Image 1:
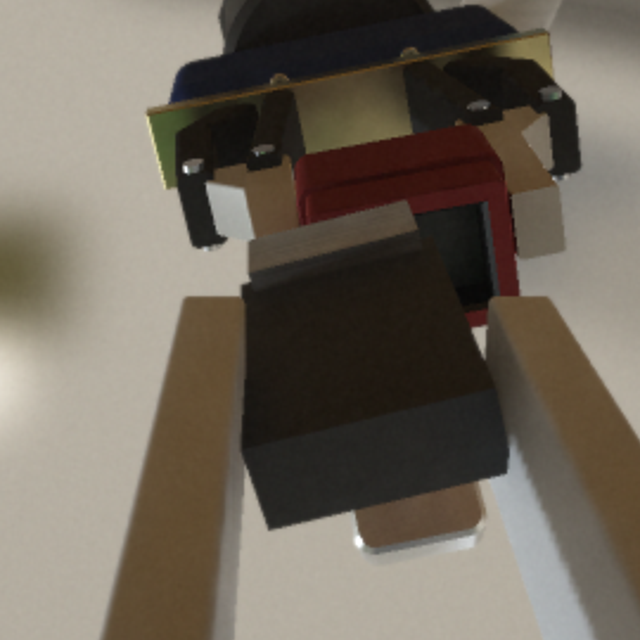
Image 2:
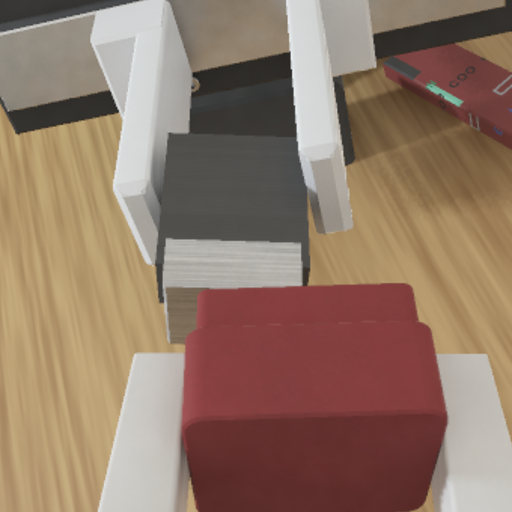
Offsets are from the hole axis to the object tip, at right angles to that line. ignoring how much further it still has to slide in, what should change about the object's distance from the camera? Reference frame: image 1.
make it farther
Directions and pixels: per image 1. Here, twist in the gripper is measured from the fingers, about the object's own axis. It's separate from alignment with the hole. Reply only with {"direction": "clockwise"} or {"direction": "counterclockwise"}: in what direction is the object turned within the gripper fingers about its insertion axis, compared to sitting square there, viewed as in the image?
{"direction": "counterclockwise"}
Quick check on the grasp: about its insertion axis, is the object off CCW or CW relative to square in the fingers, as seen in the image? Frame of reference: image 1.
CCW
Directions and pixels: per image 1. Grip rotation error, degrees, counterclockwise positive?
+15°
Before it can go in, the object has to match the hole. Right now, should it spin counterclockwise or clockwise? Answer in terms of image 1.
clockwise
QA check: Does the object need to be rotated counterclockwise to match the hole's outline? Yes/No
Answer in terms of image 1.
No
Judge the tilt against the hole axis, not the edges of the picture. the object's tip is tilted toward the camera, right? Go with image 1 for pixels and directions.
yes
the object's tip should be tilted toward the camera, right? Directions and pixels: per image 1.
no
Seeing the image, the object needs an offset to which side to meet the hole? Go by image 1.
The right
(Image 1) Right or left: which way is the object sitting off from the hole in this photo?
left
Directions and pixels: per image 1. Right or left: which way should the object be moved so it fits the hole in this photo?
right
